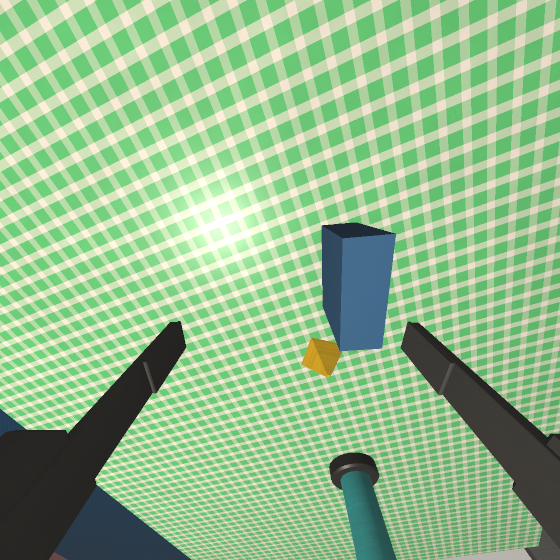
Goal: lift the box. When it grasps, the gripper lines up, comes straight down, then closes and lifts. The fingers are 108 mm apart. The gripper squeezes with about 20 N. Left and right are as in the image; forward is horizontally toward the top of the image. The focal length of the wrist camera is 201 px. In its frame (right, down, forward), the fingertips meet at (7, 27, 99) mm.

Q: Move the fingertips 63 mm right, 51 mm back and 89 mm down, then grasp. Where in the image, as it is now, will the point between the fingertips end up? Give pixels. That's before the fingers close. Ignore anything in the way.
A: (350, 322)

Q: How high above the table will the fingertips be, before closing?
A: 63 mm

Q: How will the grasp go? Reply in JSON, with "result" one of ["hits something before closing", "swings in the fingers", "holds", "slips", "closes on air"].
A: {"result": "holds"}
